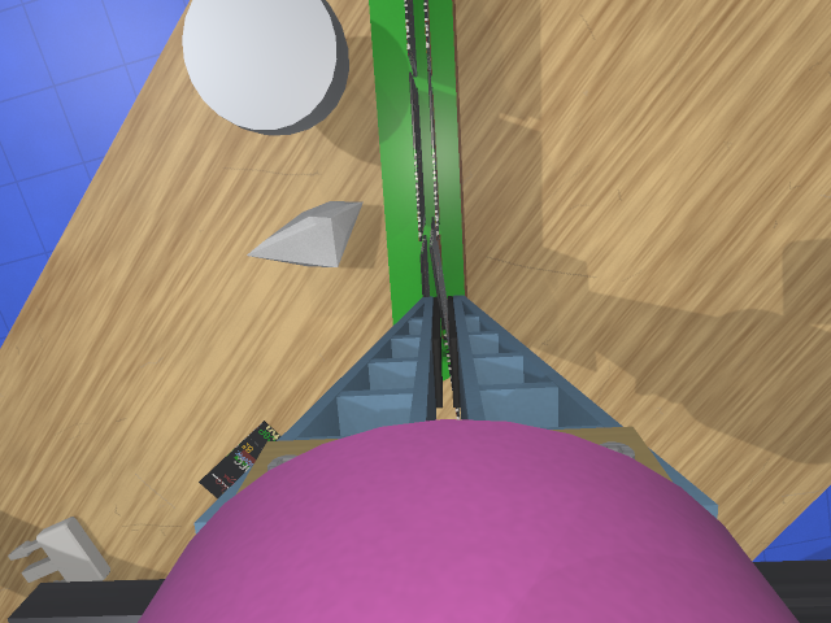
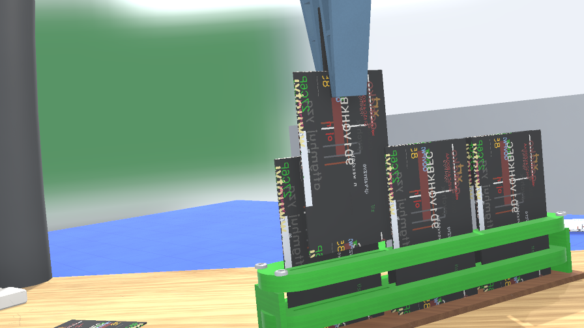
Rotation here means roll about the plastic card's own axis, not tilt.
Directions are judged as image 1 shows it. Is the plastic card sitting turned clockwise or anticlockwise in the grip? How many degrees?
anticlockwise, 5.9°

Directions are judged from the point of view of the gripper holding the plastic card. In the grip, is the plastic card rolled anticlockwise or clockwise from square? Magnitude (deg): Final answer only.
anticlockwise, 5.9°

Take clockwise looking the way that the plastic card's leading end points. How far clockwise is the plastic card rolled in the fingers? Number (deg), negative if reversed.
-5.9

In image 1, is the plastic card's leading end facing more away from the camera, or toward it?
away
